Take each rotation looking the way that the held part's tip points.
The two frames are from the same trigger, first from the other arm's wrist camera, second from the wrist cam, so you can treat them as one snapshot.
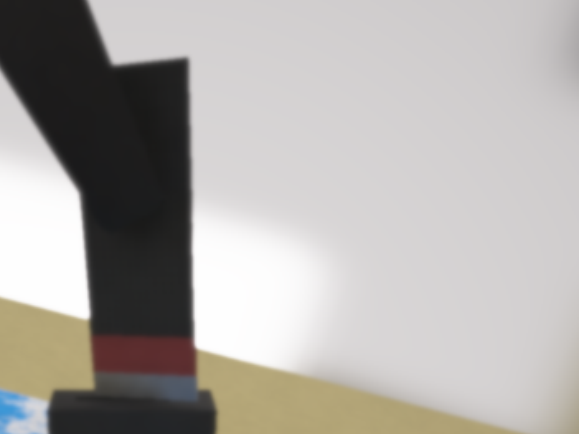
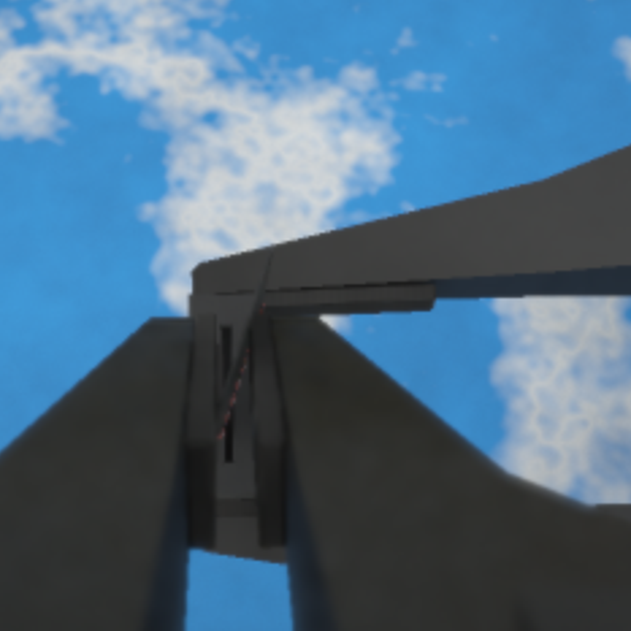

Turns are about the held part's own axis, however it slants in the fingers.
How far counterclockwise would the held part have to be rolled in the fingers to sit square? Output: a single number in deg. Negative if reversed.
+19
